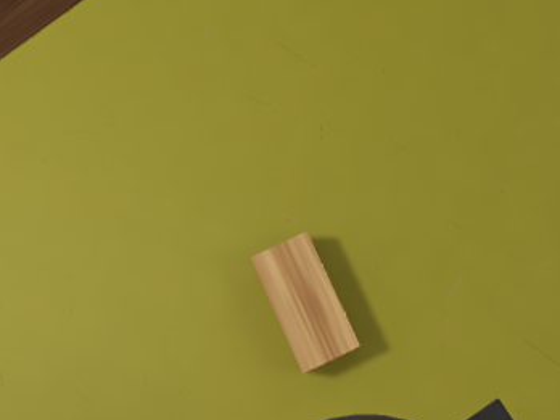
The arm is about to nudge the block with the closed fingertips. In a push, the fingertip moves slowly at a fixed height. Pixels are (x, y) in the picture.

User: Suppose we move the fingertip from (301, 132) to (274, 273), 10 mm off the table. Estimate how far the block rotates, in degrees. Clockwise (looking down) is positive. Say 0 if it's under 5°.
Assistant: -16
